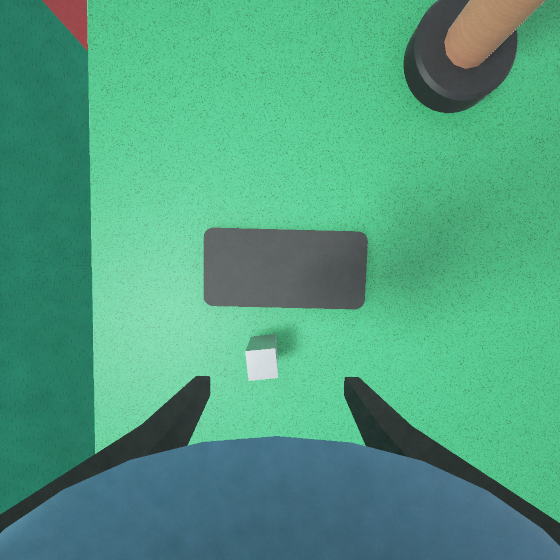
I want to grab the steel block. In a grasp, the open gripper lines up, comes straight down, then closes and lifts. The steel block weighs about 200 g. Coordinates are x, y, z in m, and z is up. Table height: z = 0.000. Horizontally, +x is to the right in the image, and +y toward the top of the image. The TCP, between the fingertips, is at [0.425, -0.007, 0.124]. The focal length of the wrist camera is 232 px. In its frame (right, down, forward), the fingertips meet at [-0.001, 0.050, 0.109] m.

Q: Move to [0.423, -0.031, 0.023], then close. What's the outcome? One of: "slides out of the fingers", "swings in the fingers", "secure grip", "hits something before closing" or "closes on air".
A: secure grip

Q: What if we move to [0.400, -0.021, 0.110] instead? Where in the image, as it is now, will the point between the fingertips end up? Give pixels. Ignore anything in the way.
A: [230, 396]

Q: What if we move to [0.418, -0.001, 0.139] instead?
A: [259, 390]

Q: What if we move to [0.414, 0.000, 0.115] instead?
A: [255, 363]

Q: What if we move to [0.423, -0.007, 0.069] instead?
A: [275, 345]
